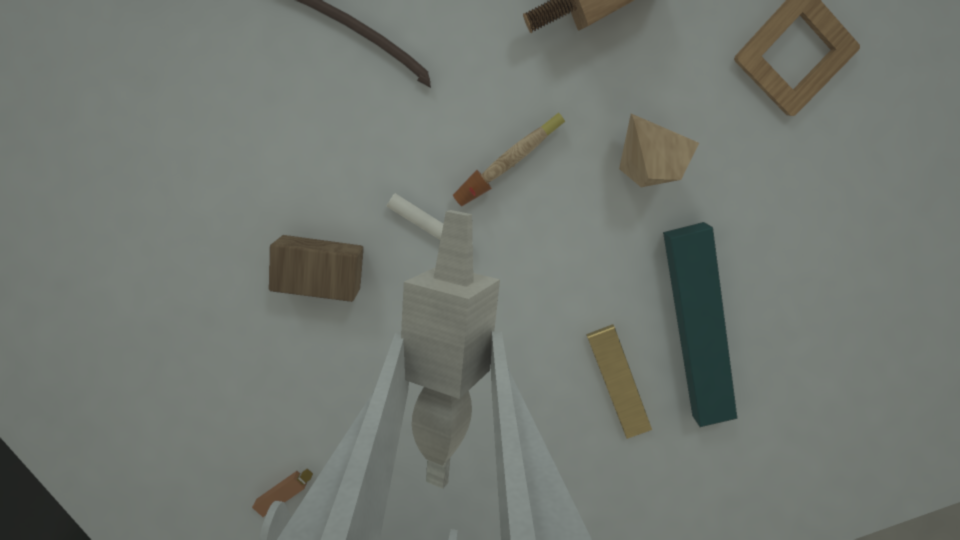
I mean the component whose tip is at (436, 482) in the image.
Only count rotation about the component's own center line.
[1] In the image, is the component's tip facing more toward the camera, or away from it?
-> Away
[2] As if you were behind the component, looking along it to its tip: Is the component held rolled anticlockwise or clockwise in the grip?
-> Clockwise
